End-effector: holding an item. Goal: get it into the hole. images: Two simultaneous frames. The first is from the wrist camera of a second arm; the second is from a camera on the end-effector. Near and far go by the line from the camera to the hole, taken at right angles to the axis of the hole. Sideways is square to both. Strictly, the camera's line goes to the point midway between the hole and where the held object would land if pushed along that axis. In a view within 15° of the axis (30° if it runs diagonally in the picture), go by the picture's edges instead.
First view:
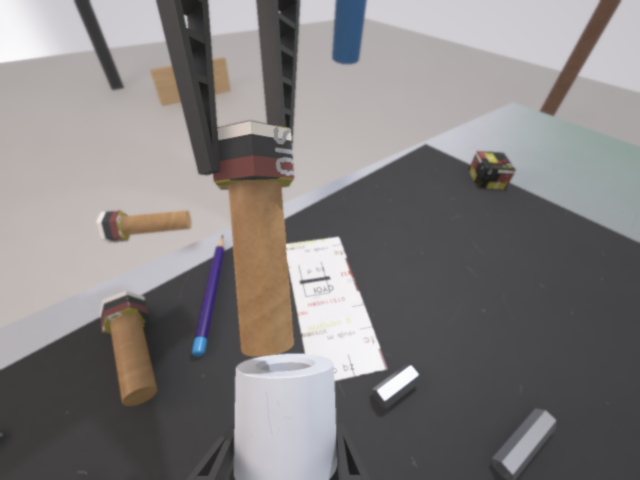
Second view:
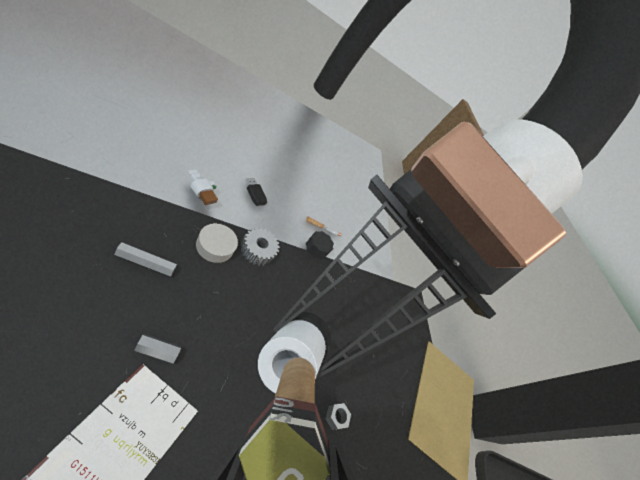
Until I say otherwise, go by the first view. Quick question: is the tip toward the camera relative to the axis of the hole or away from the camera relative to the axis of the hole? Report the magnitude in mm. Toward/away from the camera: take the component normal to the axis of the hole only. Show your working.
The first view: tip at [267, 346], hole at [285, 363]
The second view: tip at [298, 374], hole at [286, 367]
Let g be the gap along the axis, d the offset away from the first view's camera, and s the offset to the right in the first view
s ≈ -6.5 mm
In the first view it looks 6.2 mm out along the axis: 0.98 g + 0.21 d + 0.01 s = 6.2
In the second view it looks -0.6 mm out along the axis: 0.48 g + 0.86 d - 0.18 s = -0.6
Solving: g = 7.8 mm, d = -6.4 mm
Answer: Toward, 6.4 mm
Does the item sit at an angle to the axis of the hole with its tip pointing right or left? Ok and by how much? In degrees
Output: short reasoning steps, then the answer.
Tip at [267, 346]
50 mm back along its center line: [257, 206]
If it were straight, that would be at [268, 210]
The difference has a component of 10.2 px left
At about 2.75 px/mm, that's 10.2 / 2.75 = 3.7 mm
Its tail end leans asin(3.7 / 50) = 4° that way, so its tip points right
Answer: Right, 4°
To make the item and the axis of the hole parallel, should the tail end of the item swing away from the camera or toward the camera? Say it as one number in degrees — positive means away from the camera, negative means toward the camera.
+10
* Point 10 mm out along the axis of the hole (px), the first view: [285, 336]
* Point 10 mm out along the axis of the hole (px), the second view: [281, 375]
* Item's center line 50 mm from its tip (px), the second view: [291, 422]
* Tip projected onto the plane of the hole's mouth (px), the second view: [301, 368]
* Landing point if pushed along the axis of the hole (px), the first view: [267, 368]
